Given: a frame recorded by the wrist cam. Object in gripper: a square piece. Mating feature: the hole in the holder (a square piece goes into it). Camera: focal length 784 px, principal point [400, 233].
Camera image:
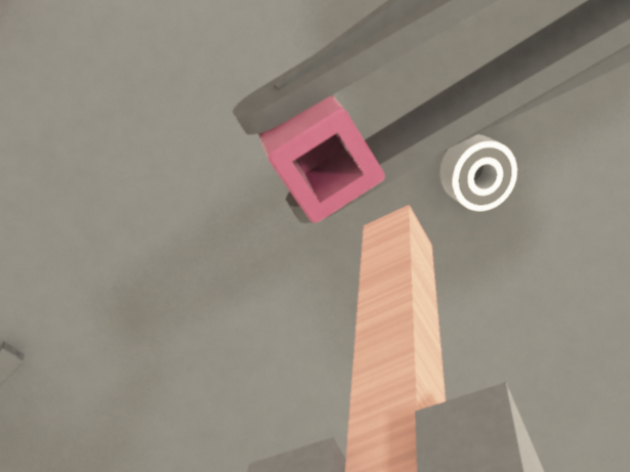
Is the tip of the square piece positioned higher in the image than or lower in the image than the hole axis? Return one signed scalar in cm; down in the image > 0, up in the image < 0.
0.97
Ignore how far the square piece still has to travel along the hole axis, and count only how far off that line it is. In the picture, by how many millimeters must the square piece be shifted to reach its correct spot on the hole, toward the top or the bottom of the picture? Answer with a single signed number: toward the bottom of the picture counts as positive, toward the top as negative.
-9.7 mm
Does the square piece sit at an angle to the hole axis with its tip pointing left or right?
Right
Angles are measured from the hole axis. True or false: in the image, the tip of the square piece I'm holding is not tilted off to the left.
True
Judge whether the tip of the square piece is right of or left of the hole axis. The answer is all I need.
Right
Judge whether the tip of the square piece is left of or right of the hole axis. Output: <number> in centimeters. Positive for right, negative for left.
0.92
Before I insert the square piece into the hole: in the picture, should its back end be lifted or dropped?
Lifted
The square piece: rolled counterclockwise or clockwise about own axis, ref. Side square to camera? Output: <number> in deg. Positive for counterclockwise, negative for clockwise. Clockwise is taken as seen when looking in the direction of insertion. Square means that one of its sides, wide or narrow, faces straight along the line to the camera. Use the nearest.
27
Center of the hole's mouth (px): [328, 168]
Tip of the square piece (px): [397, 235]
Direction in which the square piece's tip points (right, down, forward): [-0.01, -0.46, 0.89]
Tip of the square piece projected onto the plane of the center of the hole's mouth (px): [387, 220]
